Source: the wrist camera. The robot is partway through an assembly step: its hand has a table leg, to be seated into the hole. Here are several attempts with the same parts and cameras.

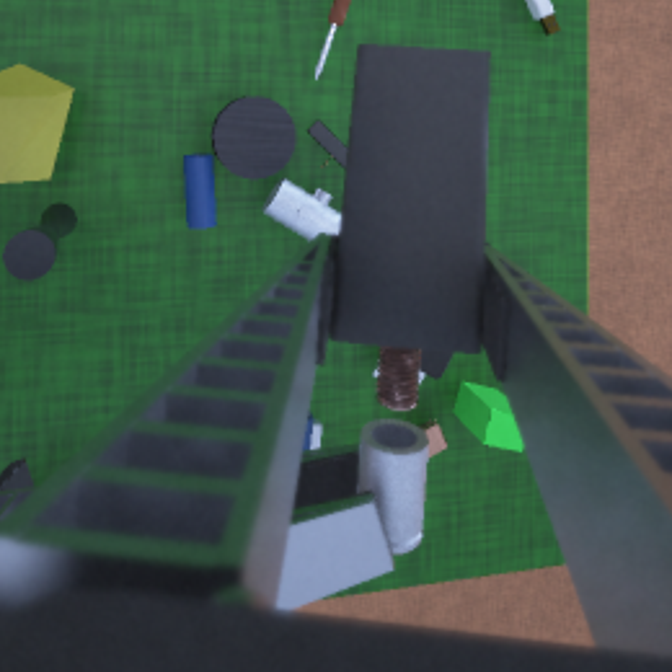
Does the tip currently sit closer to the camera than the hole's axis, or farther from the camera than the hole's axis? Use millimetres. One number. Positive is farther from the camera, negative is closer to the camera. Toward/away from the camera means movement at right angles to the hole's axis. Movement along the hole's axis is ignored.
0.0
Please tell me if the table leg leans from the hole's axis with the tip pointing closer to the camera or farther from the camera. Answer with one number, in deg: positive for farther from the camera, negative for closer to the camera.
0
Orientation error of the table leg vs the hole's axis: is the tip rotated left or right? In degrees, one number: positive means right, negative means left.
0
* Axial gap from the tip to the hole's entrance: 8.4 mm

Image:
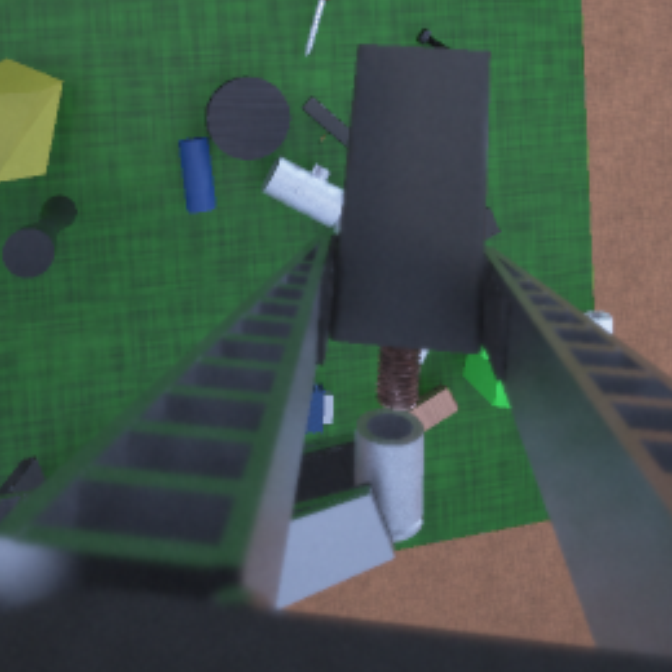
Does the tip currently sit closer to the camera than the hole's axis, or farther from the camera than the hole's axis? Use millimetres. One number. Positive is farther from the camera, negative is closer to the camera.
-0.1
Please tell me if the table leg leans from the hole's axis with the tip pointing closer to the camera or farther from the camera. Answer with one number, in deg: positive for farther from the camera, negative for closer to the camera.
-3
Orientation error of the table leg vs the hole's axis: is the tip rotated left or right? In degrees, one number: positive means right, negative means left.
-3
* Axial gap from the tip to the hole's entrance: 6.4 mm

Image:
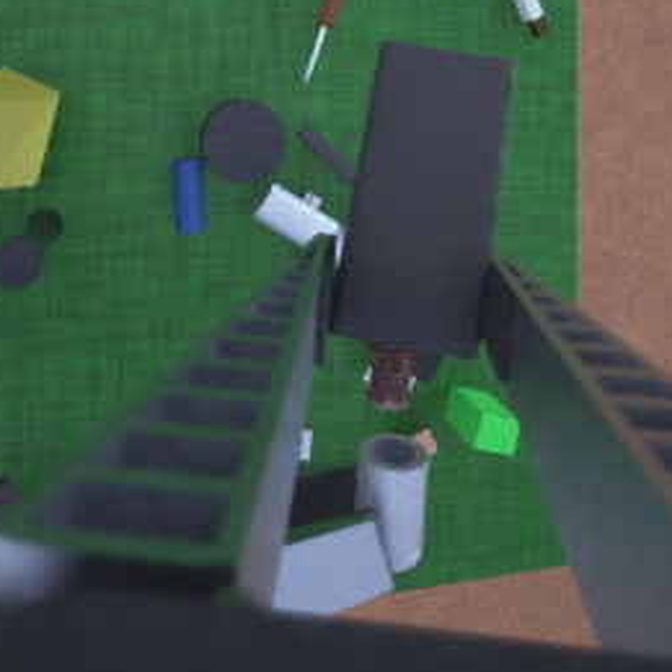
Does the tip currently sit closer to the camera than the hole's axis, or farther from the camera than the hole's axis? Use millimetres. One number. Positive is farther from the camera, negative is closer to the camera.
3.0
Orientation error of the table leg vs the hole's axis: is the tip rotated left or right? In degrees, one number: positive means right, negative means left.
-5
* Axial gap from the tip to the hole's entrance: 10.5 mm

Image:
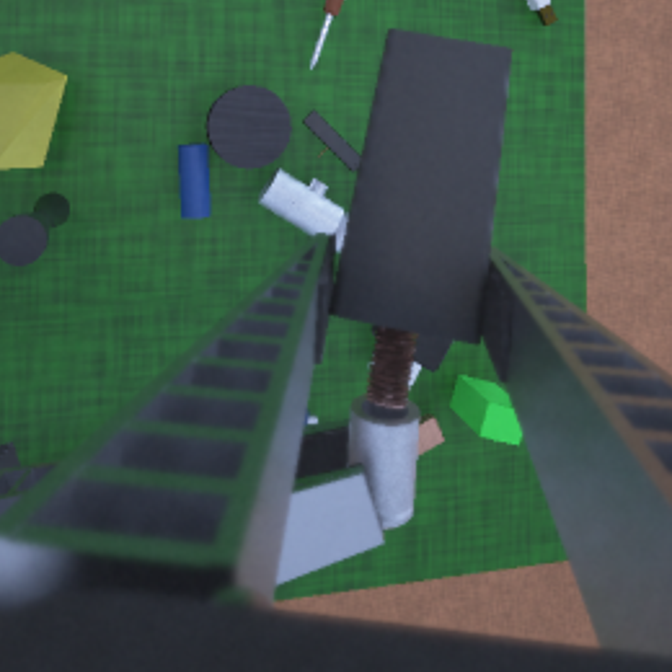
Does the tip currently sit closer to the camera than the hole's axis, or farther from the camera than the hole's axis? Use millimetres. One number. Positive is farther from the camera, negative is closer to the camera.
-1.5
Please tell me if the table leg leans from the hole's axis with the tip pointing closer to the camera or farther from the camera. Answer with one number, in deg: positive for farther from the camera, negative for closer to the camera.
-9
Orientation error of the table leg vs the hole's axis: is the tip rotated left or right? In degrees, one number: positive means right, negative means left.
-6
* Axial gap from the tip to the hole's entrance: 2.4 mm

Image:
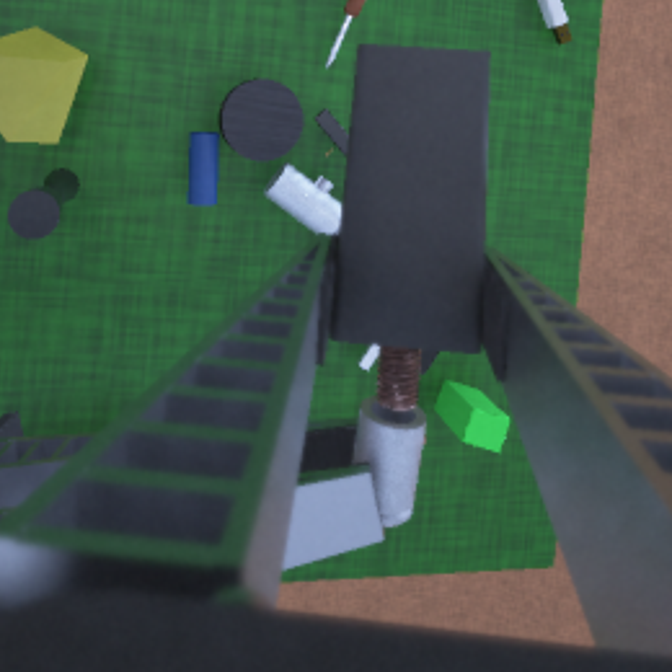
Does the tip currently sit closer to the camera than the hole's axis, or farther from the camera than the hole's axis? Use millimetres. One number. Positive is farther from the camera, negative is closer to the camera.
-3.1
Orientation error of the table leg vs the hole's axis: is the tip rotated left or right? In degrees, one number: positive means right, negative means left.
5
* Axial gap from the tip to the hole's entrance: 4.2 mm

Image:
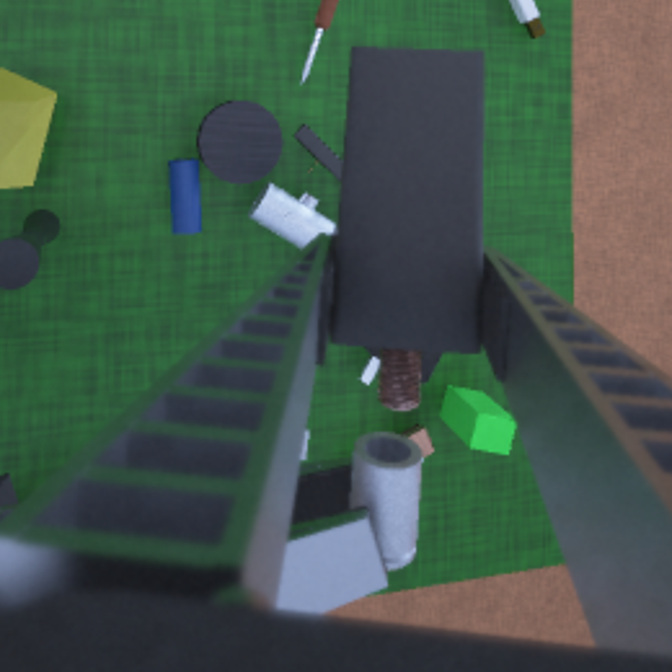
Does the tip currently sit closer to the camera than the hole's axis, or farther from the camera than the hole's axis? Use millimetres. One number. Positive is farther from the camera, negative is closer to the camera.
2.7
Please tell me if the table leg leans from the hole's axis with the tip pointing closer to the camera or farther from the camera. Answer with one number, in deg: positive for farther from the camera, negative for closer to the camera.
1
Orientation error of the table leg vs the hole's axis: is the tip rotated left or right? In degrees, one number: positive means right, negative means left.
1
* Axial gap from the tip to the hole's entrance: 10.5 mm

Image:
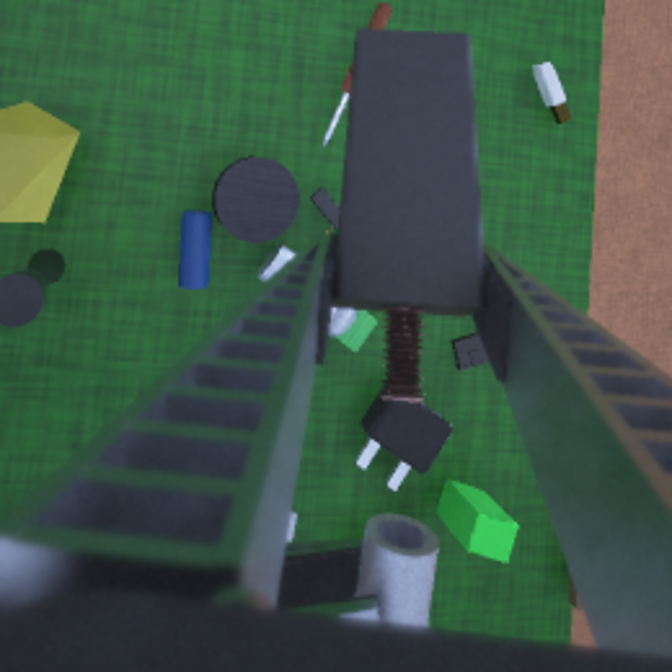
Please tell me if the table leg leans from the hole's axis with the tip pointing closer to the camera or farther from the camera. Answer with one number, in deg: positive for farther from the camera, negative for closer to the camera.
-16
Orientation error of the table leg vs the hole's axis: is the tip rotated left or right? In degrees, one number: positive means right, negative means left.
8
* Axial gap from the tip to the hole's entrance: 27.9 mm
